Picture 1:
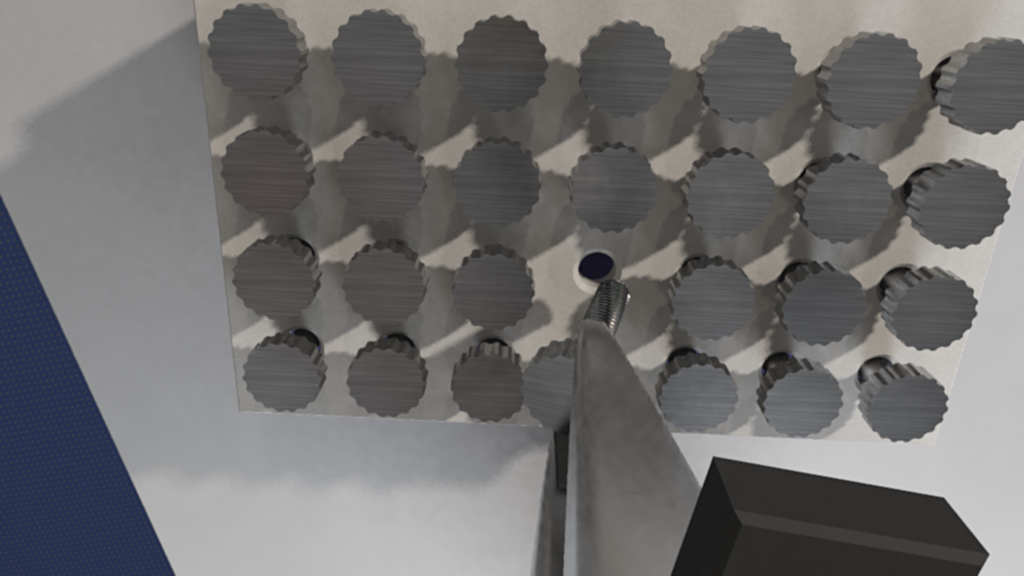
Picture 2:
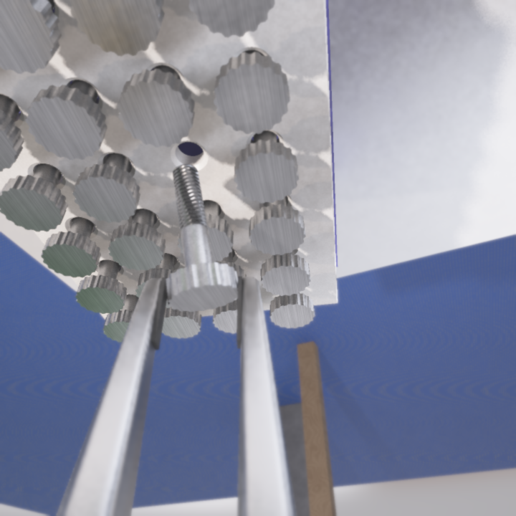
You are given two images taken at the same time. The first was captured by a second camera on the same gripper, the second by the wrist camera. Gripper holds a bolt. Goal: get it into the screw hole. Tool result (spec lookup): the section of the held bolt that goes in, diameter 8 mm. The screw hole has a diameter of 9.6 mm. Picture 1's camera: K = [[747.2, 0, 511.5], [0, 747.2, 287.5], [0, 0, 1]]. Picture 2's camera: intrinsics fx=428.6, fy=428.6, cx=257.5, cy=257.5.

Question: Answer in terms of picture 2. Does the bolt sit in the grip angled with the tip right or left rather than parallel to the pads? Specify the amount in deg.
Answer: Left, 10°

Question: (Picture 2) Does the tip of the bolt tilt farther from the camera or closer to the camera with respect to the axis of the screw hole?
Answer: Closer

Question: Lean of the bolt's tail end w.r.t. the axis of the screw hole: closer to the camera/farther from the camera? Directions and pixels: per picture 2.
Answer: Farther

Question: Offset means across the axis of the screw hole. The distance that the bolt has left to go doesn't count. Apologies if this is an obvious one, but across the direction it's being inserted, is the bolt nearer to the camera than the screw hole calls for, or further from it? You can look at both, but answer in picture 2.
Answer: nearer

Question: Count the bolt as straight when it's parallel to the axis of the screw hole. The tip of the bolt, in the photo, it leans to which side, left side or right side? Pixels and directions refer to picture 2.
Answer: left

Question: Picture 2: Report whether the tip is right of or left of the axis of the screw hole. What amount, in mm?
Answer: Left, 0.6 mm

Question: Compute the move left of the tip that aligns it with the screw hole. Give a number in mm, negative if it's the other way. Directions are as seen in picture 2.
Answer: -0.6
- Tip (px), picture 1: [613, 292]
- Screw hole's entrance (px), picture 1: [597, 271]
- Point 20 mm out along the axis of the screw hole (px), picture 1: [604, 303]
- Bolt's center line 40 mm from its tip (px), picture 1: [570, 392]
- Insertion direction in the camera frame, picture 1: [0.02, -0.38, 0.92]
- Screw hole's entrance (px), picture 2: [189, 156]
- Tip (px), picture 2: [185, 171]
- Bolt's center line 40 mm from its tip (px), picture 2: [203, 292]
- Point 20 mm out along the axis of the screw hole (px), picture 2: [183, 197]
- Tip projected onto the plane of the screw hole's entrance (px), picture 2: [188, 148]
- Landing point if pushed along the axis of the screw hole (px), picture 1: [608, 274]
